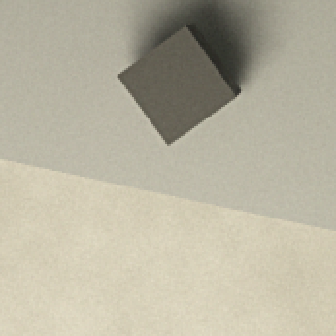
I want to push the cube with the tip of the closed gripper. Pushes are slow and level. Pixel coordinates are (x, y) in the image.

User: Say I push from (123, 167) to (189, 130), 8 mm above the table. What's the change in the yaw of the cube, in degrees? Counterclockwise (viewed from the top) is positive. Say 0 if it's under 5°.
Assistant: 36
